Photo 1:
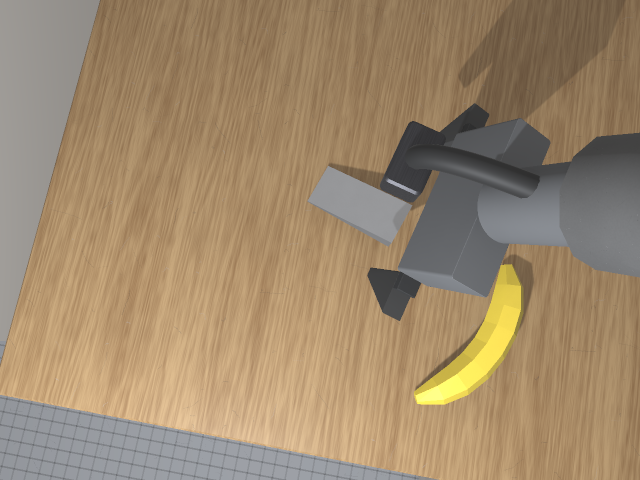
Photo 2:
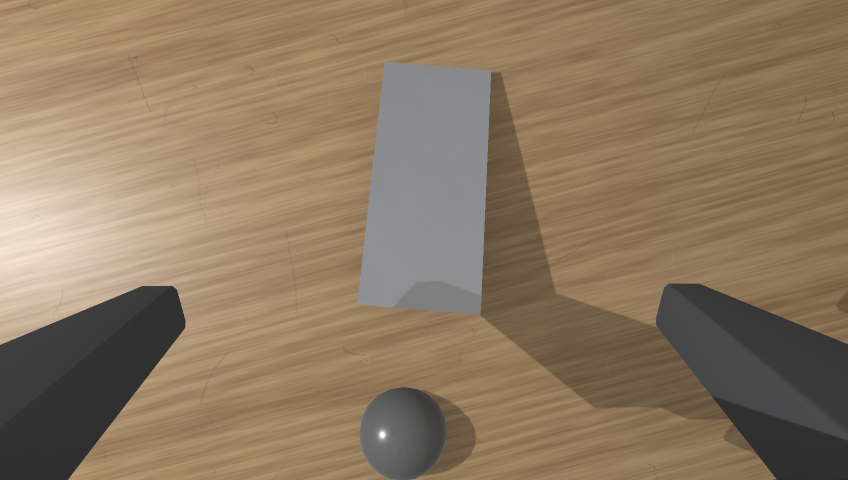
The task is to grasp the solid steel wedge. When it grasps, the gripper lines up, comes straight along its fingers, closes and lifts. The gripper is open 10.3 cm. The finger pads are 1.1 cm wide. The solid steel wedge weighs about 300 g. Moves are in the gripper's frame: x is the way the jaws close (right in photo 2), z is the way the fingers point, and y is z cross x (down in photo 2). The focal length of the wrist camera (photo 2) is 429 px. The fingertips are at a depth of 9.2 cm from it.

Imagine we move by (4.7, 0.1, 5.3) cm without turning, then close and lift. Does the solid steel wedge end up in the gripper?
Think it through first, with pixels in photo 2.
Open fingertips: (407, 220) and (718, 219)
Their height above the table: 1.1 cm
Way in: a finger hits the solid steel wedge at (386, 247).
Answer: No

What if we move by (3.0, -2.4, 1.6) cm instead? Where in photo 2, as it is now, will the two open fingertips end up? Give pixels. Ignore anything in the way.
(326, 178) and (780, 176)
